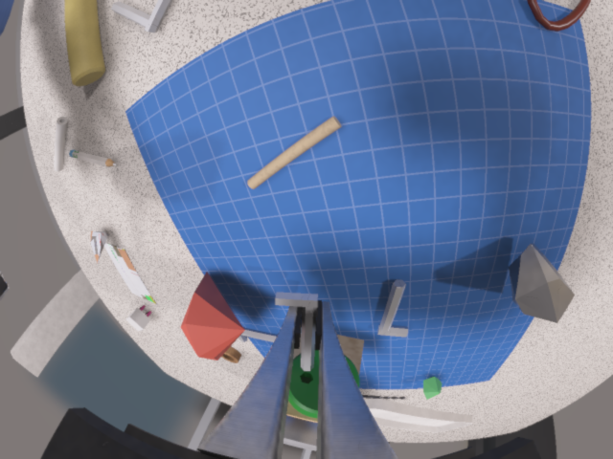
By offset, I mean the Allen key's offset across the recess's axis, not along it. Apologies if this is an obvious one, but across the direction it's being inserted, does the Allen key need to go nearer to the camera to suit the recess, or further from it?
nearer

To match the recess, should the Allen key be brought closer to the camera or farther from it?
Closer

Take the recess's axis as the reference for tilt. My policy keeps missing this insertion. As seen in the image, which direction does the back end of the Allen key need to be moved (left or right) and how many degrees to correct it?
Right, 8 degrees

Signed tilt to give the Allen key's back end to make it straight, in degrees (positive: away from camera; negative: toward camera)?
-22°

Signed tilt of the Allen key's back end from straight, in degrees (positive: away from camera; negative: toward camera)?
+22°

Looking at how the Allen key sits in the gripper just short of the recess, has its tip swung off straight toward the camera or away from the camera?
Its tip has swung 22° toward the camera.

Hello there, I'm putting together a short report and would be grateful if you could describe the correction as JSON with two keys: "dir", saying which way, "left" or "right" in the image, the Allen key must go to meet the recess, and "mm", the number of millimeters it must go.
{"dir": "right", "mm": 1.2}

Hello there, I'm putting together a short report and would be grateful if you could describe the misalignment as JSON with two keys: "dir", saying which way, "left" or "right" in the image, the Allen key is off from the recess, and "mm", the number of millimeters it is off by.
{"dir": "left", "mm": 1.2}

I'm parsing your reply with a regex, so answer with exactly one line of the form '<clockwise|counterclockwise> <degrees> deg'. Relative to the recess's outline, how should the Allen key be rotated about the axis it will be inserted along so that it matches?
clockwise 11 deg

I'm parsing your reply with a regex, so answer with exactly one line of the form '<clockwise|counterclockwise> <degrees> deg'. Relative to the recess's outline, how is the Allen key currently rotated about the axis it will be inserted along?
counterclockwise 11 deg
